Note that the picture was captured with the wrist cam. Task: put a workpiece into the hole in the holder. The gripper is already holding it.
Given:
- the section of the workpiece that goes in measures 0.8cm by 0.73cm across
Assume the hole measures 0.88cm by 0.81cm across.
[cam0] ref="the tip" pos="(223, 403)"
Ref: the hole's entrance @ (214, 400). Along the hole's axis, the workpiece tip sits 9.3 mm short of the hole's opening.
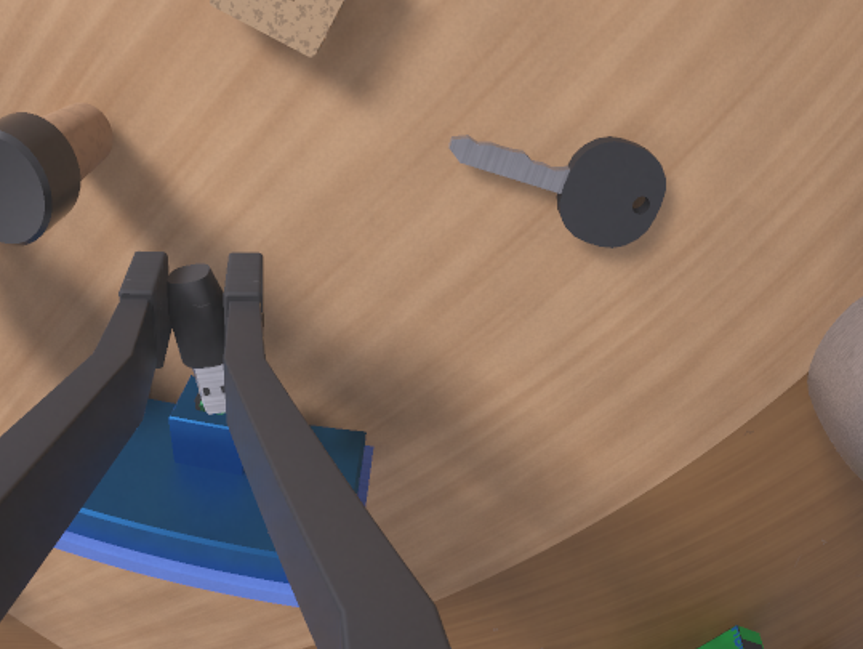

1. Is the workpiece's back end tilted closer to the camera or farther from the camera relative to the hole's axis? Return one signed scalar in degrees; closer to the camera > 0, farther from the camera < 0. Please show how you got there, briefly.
Tip at (223, 403)
20 mm back along its center line: (200, 317)
If it were straight, that would be at (219, 322)
The difference has a component of 7.8 px farther from the camera
At about 3.02 px/mm, that's 7.8 / 3.02 = 2.6 mm
Its back end leans asin(2.6 / 20) = 7° that way, so its tip points closer to the camera
Answer: -7

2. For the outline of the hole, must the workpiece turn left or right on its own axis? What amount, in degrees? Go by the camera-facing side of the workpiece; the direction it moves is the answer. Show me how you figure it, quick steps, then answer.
Across its tip, its midline runs from (204, 405) to (243, 400)
Matched to the hole, that would run from (205, 402) to (242, 402)
So it's rolled about 12° right
Answer: Left, 12°

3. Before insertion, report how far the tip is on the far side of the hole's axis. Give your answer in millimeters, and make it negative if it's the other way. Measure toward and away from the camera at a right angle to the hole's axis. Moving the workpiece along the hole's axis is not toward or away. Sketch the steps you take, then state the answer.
Tip at (223, 403), hole at (214, 400)
Gap along the axis ≈ 9.3 mm
Pushed straight in, it lands at (225, 434)
Its miss has a component of 34.7 px closer to the camera
Scale that way ≈ 3.09 px/mm
Offset = 34.7 / 3.09 = 11.2 mm
Answer: -11.2

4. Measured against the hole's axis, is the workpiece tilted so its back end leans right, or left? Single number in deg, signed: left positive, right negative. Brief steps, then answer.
Tip at (223, 403)
20 mm back along its center line: (200, 317)
If it were straight, that would be at (219, 322)
The difference has a component of 18.8 px left
At about 5.38 px/mm, that's 18.8 / 5.38 = 3.5 mm
Its back end leans asin(3.5 / 20) = 10° that way, so its tip points right
Answer: 10
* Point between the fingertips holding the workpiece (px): (200, 289)
